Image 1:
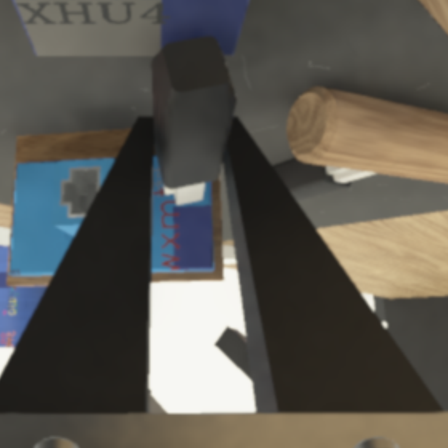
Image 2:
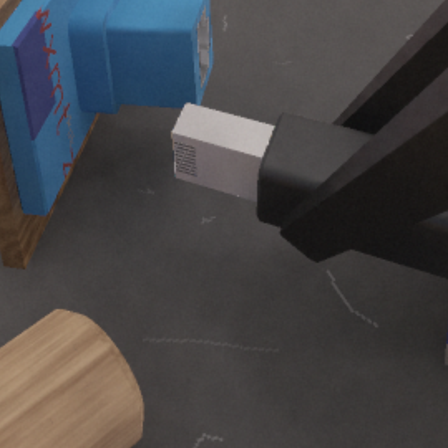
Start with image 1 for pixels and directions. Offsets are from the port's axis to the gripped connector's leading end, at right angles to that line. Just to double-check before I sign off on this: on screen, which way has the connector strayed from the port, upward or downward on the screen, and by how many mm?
Upward, 1.3 mm
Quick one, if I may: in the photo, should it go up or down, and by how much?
Down, 1.3 mm
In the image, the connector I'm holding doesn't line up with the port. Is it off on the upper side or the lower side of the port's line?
upper
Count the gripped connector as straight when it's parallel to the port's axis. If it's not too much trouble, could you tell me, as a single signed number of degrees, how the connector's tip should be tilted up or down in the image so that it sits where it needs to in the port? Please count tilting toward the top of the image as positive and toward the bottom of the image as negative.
+6°
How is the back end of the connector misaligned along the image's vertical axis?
Tilted up
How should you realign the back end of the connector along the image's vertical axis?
Tilt it down
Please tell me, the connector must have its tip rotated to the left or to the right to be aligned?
To the right.
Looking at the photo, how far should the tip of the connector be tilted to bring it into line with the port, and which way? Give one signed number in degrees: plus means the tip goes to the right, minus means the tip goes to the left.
9°
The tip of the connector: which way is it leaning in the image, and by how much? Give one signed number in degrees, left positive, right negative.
9°
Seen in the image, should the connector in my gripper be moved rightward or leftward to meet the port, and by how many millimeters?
Leftward, 27.1 mm
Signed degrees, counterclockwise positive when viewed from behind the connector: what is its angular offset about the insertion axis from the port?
+12
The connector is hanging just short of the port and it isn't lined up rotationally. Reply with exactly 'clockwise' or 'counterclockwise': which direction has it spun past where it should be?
counterclockwise
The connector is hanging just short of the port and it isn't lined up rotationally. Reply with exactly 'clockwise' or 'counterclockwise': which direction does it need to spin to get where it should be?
clockwise
